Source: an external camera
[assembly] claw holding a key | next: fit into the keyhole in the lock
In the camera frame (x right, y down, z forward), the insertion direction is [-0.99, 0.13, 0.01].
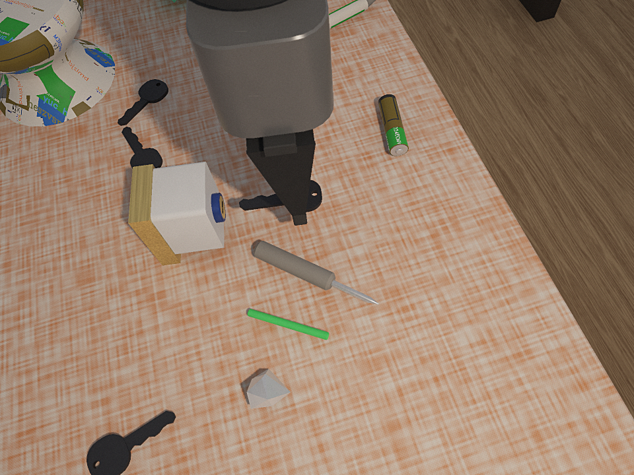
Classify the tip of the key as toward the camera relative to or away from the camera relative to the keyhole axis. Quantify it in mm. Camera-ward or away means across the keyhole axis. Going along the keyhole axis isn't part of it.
Unclear from this view: probably between 10 mm toward and 5 mm away. I'd look again from closer, or from another side.
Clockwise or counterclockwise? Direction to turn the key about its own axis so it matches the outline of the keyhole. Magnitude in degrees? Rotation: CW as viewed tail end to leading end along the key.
Unclear from this view: probably between 24° clockwise and 10° counterclockwise. I'd look again from closer, or from another side.
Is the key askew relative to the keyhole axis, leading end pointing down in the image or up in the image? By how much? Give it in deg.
0°
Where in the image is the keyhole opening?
[222, 207]
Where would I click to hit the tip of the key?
[239, 204]
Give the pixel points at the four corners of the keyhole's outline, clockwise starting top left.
[221, 199], [222, 202], [223, 214], [222, 212]
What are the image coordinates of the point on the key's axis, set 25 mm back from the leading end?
[277, 199]
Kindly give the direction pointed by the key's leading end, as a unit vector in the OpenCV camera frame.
[-0.99, 0.14, 0.00]
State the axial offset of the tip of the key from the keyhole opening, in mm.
11 mm
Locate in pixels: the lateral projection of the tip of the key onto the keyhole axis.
[239, 204]
